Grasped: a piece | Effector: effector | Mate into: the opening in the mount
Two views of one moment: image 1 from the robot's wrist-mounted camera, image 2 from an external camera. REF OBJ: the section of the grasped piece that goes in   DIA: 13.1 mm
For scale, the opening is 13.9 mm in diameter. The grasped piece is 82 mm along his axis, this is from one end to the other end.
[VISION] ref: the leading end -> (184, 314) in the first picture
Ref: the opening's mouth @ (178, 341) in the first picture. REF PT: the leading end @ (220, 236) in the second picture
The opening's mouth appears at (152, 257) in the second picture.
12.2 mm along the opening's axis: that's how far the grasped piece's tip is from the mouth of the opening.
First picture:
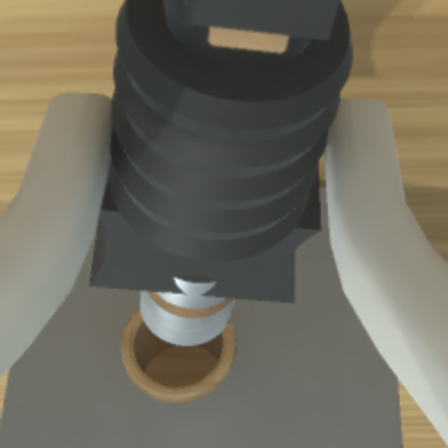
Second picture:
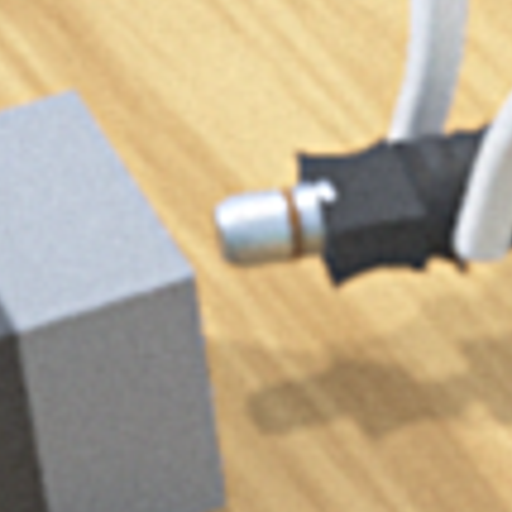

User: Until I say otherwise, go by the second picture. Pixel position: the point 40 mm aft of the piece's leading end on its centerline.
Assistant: (439, 197)

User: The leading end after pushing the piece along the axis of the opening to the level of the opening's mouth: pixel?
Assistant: (155, 257)

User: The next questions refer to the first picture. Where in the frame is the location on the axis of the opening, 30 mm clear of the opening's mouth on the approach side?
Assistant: (165, 246)

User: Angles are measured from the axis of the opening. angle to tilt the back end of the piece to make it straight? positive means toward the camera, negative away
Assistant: +2°

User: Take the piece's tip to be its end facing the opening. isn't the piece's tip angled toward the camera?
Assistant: yes

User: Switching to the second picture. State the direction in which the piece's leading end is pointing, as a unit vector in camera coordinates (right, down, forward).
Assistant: [-0.93, 0.17, -0.33]

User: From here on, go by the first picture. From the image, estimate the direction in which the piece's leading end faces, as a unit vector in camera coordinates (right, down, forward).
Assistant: [-0.16, 0.63, 0.76]

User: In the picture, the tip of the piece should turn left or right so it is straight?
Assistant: right

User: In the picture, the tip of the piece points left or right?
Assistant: left

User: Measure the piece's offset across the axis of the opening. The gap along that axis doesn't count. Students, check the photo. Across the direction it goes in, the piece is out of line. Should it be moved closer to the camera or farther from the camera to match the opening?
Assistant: Farther

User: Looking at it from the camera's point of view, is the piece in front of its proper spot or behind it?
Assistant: front

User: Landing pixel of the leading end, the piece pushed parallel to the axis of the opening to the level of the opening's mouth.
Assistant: (187, 348)

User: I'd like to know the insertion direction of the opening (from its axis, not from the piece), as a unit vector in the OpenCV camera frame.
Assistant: [-0.02, 0.59, 0.81]

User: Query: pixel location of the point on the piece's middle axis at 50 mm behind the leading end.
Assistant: (227, 83)

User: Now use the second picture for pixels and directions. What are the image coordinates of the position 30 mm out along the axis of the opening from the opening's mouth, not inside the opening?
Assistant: (311, 206)

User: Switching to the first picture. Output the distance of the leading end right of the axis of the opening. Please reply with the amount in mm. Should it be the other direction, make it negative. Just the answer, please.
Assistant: +1

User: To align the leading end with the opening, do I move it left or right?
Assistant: left

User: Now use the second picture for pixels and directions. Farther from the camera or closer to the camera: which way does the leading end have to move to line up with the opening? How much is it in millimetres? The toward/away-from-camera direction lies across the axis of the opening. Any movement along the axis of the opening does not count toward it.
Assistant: farther, 2 mm
